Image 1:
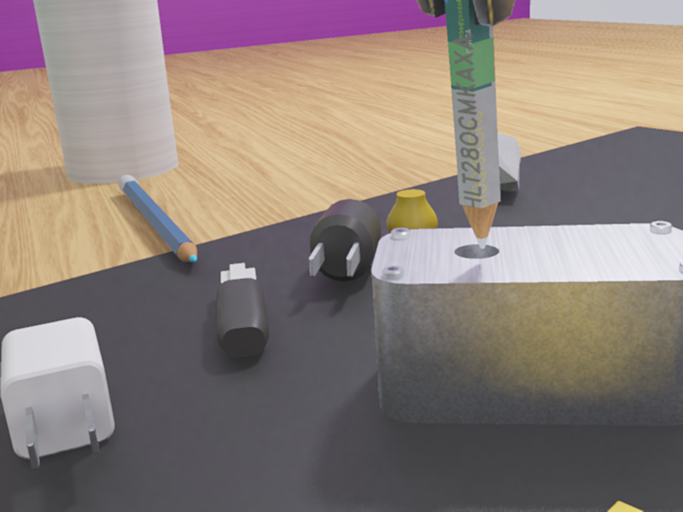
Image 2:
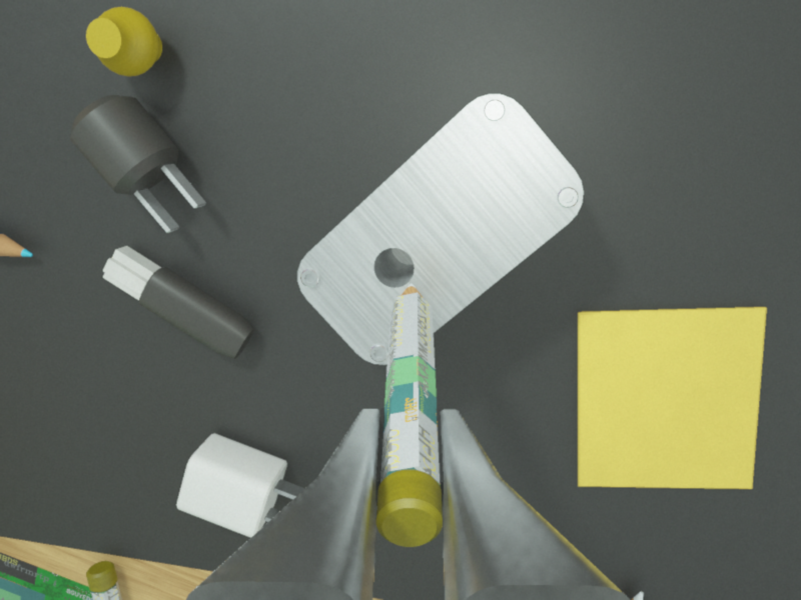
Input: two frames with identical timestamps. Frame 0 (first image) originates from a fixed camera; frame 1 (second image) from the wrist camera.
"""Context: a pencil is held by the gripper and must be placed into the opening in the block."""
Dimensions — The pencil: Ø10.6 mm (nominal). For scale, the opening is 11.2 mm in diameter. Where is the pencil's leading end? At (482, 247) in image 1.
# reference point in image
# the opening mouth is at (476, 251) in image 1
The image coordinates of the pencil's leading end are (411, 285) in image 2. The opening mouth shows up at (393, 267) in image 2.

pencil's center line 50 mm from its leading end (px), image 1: (470, 45)
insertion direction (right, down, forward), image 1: [0.07, 0.94, 0.34]
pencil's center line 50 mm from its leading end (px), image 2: (410, 395)
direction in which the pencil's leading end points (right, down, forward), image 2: [0.01, -0.48, 0.88]
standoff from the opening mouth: 3.3 mm
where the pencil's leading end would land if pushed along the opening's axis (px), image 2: (412, 282)
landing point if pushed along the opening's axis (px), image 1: (482, 260)

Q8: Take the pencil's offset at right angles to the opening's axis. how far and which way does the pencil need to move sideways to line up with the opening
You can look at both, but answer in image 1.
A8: 1.4 mm left

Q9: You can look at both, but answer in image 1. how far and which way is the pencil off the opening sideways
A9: 1.4 mm right

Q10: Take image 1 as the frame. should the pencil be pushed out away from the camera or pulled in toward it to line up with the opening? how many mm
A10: pushed out away from the camera, 6.4 mm

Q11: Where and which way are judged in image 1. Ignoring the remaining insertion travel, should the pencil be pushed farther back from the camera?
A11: Yes.

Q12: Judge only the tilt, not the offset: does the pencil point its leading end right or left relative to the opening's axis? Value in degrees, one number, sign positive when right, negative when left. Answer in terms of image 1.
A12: 2

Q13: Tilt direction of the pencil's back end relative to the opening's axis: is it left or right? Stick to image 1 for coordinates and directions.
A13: left

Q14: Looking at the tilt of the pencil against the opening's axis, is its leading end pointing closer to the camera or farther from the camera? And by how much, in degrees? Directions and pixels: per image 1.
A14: farther, 14 deg
